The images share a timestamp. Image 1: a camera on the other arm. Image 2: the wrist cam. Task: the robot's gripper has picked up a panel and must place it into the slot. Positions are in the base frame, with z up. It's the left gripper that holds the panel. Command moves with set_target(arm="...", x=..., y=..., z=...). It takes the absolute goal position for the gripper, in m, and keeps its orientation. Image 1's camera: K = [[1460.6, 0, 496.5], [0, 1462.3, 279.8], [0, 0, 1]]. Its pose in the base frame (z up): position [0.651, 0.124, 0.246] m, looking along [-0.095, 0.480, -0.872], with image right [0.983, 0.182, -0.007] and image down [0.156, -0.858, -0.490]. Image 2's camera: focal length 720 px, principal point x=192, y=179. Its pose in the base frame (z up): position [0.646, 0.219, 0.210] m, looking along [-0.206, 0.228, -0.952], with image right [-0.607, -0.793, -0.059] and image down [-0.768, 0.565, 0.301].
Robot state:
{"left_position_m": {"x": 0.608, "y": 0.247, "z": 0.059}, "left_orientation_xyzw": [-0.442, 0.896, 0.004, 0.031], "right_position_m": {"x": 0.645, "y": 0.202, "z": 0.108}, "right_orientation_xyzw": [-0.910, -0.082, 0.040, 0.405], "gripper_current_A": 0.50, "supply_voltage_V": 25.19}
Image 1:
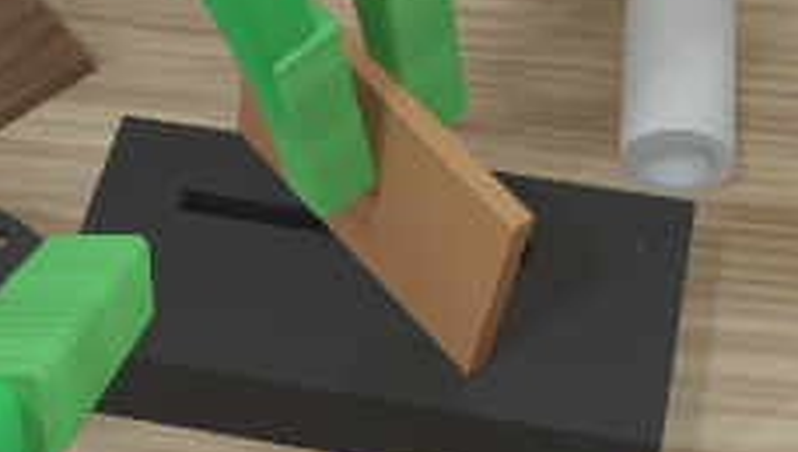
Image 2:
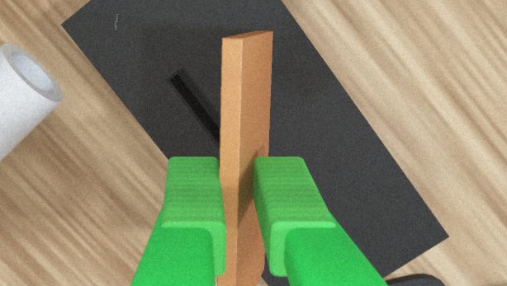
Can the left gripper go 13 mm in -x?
set_target(arm="left", x=0.595, y=0.247, z=0.059)

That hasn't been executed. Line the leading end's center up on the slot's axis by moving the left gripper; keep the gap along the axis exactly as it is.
set_target(arm="left", x=0.606, y=0.252, z=0.059)

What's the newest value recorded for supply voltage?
25.19 V
